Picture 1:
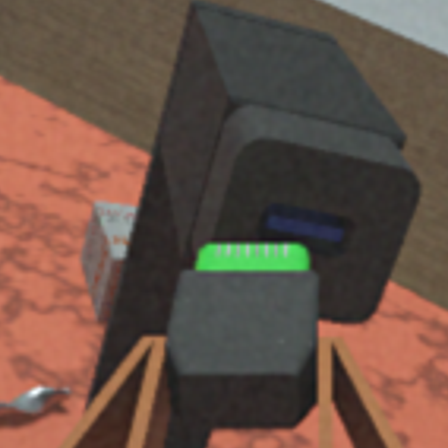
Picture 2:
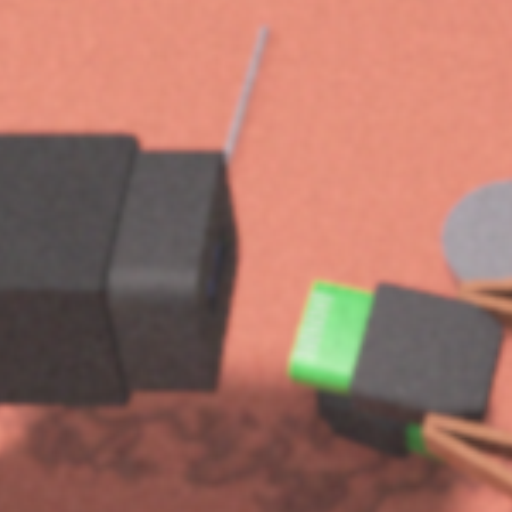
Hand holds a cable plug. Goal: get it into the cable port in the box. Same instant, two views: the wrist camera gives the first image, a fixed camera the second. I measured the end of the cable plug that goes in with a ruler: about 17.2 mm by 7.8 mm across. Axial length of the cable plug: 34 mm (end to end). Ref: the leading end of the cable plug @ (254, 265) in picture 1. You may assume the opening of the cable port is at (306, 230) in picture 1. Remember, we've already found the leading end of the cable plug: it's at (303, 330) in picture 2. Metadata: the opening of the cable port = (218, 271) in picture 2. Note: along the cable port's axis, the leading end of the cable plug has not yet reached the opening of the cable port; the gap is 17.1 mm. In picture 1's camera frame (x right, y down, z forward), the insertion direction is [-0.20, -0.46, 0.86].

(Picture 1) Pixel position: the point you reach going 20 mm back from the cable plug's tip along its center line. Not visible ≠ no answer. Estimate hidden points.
(246, 338)
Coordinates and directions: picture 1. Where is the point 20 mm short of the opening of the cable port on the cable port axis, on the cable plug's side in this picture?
(330, 287)
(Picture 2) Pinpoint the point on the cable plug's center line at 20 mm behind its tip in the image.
(413, 355)
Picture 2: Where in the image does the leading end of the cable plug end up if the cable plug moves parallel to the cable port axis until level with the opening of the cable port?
(207, 328)
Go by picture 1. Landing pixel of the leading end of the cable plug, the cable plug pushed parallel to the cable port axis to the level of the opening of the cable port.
(238, 217)
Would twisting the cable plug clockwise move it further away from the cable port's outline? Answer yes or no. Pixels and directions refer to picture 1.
No
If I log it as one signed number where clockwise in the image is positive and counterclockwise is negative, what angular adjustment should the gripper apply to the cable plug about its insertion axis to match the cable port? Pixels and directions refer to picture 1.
18°
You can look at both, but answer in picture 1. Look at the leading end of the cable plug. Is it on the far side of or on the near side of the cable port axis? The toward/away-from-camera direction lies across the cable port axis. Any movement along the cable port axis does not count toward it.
near side
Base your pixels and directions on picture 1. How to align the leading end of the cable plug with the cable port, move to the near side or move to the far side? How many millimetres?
7.1 mm to the far side
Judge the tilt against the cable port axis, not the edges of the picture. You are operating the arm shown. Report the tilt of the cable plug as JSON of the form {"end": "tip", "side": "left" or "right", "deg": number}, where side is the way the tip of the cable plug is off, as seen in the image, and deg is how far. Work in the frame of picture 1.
{"end": "tip", "side": "right", "deg": 12}
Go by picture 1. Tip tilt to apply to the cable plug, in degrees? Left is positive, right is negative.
+12°
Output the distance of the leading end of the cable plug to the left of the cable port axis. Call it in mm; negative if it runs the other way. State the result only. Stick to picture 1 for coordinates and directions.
+10.1
